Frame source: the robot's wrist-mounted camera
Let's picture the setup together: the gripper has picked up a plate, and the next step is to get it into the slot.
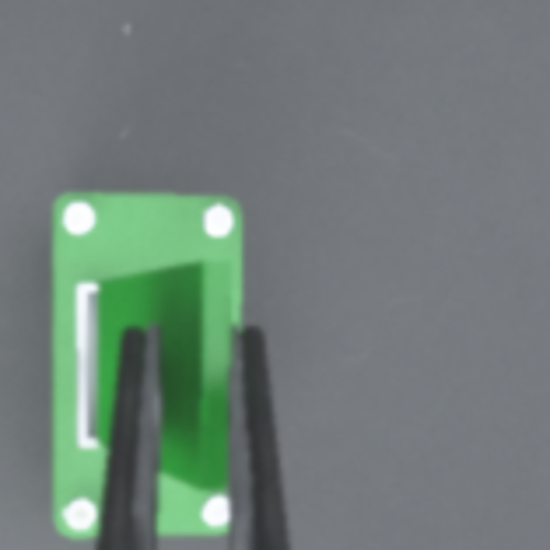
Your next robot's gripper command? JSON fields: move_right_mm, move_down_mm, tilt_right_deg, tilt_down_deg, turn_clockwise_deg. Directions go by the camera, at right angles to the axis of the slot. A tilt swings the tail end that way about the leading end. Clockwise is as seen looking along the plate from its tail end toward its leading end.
{"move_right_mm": -0.1, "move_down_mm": 0.9, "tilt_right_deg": -11, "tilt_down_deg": -1, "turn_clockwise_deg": 0}
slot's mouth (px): [98, 365]
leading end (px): [106, 363]
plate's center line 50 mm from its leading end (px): [191, 373]
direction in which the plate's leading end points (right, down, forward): [-0.33, -0.05, 0.94]

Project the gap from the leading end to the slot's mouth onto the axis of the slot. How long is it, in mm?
Can't tell exactly when looking along the axis: about 8 to 32 mm. A look from the side would help.
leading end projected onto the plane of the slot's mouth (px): [98, 361]
